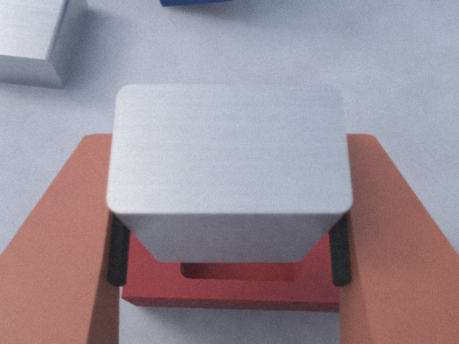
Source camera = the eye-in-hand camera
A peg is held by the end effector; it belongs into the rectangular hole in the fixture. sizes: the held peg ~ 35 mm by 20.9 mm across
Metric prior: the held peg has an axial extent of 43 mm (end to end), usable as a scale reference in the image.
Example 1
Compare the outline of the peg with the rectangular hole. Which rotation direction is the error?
Counterclockwise
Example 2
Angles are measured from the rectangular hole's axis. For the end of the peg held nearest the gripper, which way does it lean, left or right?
left
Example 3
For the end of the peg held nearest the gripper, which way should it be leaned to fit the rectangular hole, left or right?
right
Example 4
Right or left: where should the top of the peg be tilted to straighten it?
right
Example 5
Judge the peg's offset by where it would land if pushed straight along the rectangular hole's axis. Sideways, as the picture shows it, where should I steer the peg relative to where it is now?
Further right
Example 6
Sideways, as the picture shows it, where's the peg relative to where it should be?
Too far left
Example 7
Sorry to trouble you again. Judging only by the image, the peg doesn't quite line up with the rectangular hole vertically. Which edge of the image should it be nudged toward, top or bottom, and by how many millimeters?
Top, 1.0 mm
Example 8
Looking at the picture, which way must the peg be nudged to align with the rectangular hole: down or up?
Up
